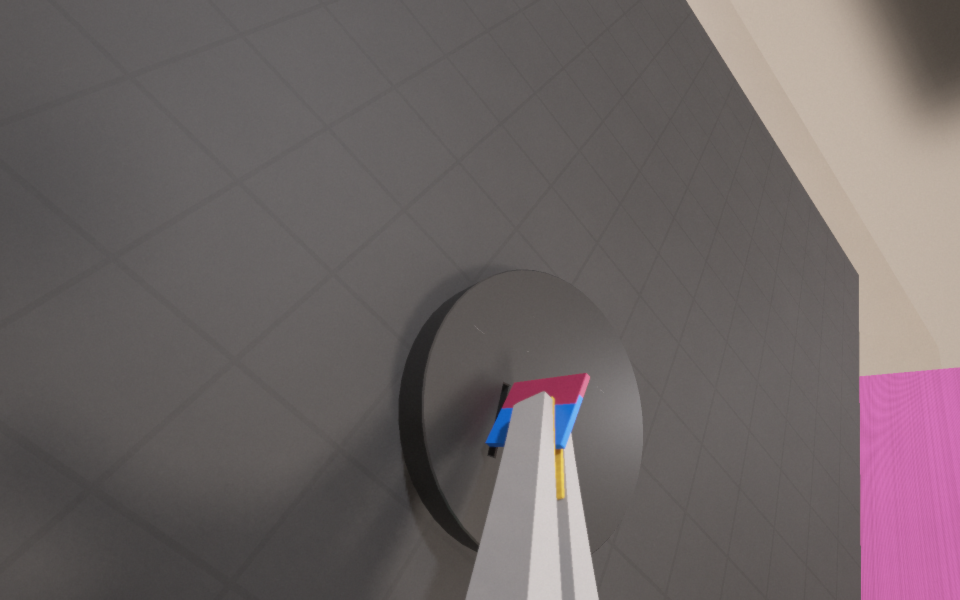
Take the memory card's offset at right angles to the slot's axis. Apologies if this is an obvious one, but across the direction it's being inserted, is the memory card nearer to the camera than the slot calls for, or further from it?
nearer
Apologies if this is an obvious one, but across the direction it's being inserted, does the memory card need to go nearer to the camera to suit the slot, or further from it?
further
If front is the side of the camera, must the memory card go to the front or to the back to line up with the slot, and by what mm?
To the back, 1 mm.
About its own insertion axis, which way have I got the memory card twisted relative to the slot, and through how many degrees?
Clockwise, through 17 degrees.
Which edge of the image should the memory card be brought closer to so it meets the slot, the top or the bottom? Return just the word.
bottom
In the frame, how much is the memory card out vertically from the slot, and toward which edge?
2 mm, toward the top edge
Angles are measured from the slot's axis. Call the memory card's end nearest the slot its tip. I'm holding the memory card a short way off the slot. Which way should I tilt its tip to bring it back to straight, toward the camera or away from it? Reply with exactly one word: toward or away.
away
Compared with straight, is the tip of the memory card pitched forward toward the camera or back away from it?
The tip is pitched forward toward the camera.
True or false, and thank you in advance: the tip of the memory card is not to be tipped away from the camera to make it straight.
False
